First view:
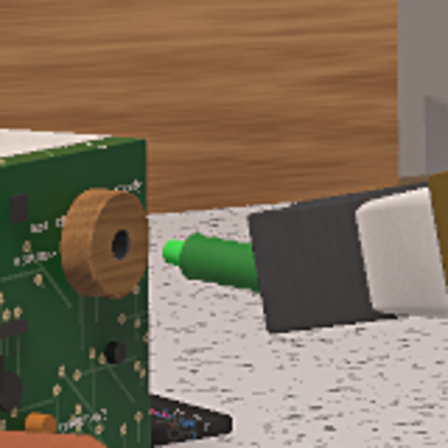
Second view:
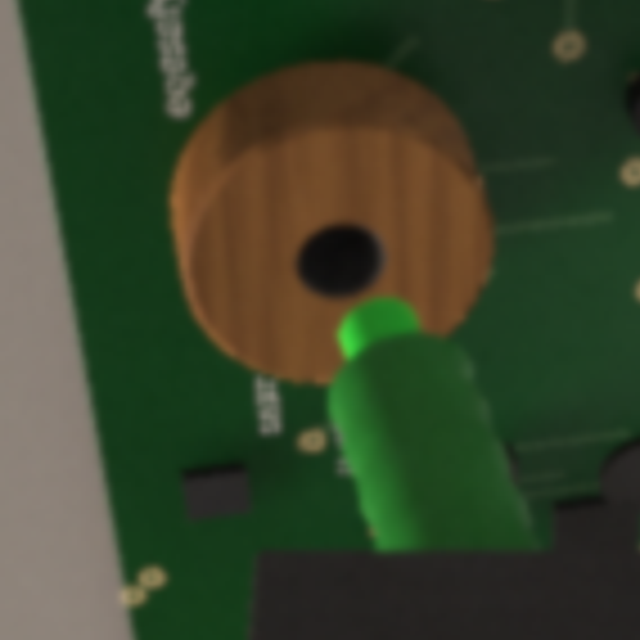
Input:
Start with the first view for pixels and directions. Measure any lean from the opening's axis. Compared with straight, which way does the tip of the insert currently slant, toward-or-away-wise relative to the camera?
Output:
Away from the camera

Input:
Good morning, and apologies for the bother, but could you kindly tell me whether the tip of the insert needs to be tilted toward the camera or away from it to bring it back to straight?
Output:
Toward

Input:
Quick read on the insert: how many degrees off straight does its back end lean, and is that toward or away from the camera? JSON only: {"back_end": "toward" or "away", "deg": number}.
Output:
{"back_end": "toward", "deg": 3.2}

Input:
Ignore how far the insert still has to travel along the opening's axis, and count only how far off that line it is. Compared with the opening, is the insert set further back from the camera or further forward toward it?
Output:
Further back

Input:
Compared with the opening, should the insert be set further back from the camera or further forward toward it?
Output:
Further forward

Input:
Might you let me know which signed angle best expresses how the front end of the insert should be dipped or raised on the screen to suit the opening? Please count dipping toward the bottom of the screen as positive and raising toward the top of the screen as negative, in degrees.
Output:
+5.0°

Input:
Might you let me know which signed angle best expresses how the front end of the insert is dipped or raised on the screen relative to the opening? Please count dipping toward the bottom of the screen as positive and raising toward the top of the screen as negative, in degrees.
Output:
-5.0°
